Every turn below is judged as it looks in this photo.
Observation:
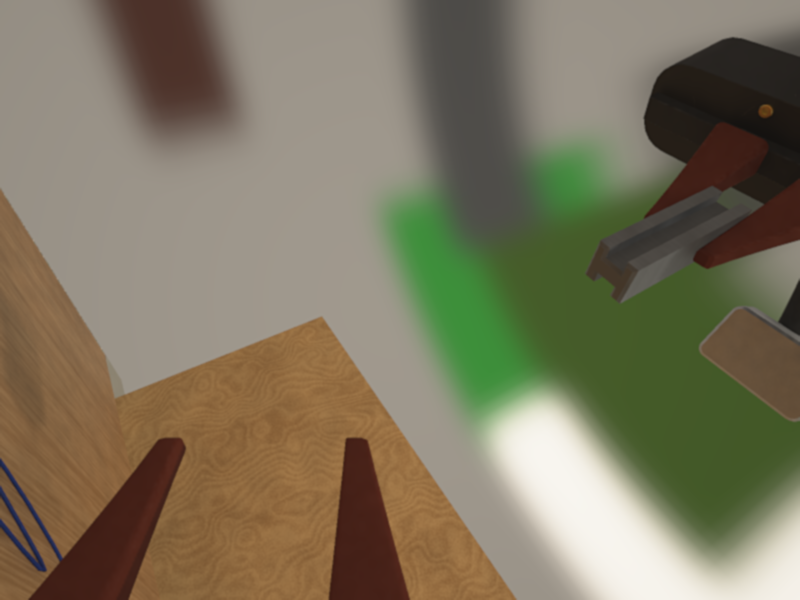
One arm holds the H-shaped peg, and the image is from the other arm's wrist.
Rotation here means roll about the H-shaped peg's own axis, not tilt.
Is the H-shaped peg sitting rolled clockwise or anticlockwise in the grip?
Clockwise
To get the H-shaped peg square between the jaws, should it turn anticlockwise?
Yes
